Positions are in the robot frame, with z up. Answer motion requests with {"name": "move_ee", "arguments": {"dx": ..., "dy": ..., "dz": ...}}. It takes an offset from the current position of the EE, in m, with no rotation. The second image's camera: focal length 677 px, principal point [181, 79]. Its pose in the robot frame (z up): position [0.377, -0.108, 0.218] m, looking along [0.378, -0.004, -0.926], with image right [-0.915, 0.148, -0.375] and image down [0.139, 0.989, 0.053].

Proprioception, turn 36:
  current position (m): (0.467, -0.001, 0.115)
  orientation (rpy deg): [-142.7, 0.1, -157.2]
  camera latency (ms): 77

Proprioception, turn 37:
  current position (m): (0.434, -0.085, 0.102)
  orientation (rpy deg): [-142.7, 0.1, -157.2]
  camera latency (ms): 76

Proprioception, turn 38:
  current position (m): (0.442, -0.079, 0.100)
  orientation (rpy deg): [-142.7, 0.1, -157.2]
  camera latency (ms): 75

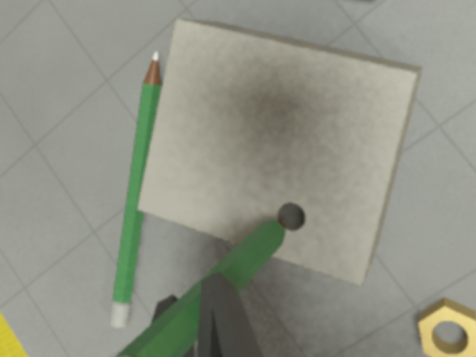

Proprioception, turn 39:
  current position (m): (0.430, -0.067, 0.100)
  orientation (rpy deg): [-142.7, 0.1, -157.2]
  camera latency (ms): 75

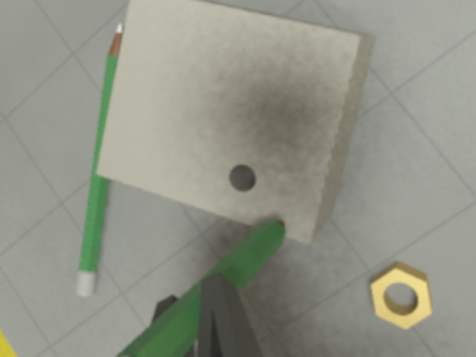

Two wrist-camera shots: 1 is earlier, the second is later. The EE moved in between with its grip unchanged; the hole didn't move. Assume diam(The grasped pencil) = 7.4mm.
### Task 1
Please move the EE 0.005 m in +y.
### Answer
{"name": "move_ee", "arguments": {"dx": 0.000, "dy": 0.005, "dz": 0.000}}
